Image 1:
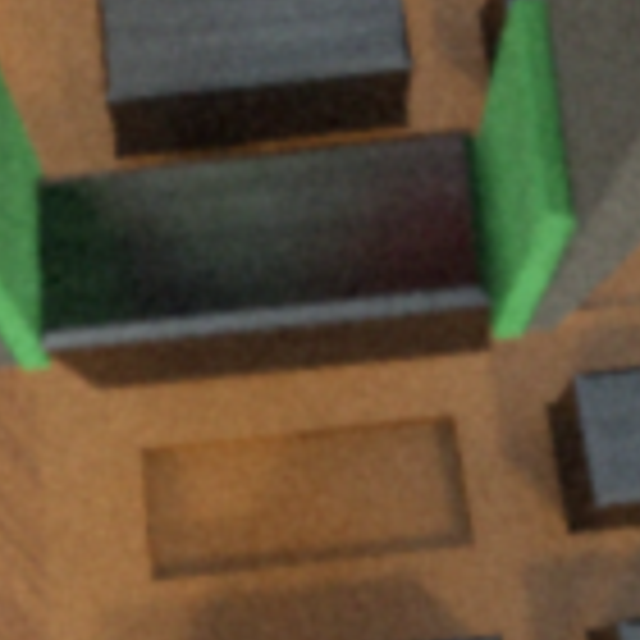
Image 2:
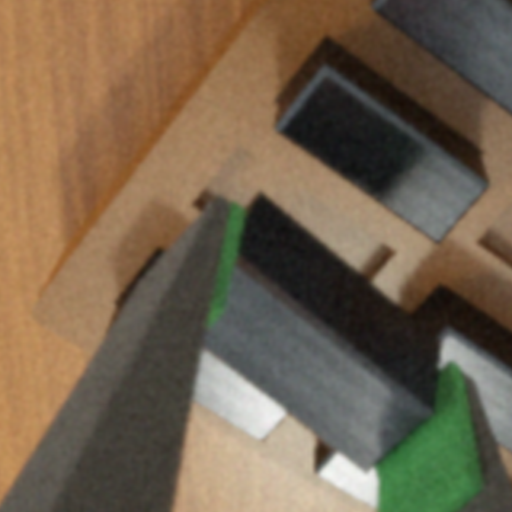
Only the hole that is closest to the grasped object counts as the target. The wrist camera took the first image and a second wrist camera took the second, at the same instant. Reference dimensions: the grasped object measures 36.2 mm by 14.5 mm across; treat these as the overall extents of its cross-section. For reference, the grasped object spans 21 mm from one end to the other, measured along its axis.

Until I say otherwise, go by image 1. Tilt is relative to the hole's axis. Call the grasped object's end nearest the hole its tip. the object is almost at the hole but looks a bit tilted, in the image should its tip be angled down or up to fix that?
its tip should be angled down.
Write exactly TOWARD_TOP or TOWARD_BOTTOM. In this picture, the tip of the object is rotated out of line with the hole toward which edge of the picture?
TOWARD_TOP
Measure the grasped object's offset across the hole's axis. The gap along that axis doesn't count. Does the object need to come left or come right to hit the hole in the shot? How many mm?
Right, 2 mm
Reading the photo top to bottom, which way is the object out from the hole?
Toward the top
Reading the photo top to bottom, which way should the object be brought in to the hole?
Toward the bottom
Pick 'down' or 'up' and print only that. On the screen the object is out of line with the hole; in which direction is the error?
up
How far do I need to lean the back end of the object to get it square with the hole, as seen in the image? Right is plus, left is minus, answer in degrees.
7°
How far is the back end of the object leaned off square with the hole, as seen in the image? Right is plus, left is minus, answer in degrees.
-7°
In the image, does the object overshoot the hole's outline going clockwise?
Yes.
